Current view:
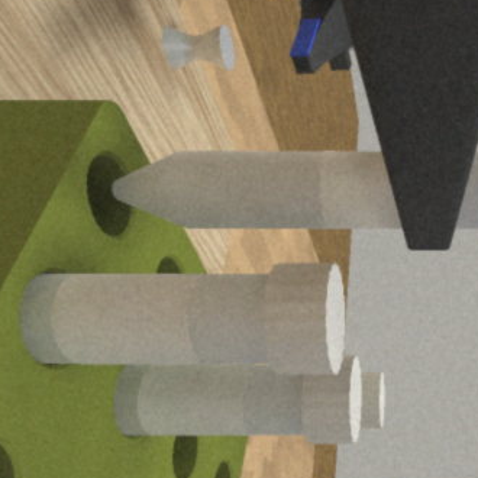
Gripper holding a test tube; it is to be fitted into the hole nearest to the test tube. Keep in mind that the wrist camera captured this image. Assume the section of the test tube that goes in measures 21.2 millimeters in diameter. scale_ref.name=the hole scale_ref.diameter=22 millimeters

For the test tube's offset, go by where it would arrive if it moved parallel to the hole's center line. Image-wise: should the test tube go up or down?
Down
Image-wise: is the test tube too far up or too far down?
Too far up
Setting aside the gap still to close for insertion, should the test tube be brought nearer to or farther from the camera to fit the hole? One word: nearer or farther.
nearer
